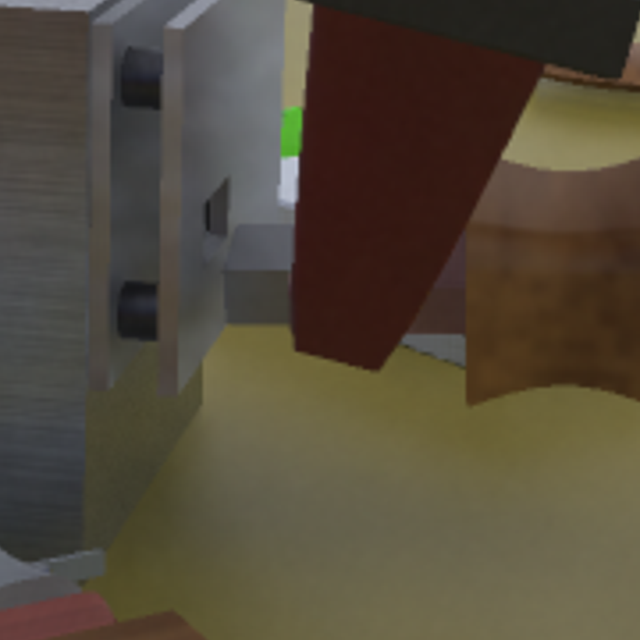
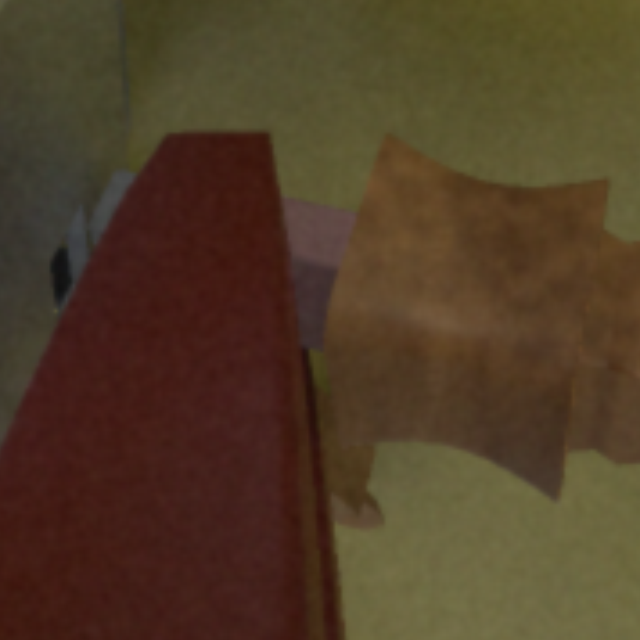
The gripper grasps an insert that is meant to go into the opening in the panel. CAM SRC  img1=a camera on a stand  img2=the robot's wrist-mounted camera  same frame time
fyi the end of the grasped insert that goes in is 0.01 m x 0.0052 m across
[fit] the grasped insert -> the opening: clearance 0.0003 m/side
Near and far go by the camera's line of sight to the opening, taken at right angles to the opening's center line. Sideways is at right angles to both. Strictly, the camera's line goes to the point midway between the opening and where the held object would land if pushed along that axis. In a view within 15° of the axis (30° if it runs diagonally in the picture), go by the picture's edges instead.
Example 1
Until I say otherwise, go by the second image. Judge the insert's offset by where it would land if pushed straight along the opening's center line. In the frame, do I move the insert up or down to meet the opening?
down

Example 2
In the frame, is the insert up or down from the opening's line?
It's up from the line in the frame.

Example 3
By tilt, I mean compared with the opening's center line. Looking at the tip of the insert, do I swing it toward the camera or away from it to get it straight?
Toward

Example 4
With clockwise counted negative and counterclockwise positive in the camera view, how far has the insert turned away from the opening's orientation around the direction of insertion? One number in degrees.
+9°

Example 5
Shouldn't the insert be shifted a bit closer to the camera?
Yes
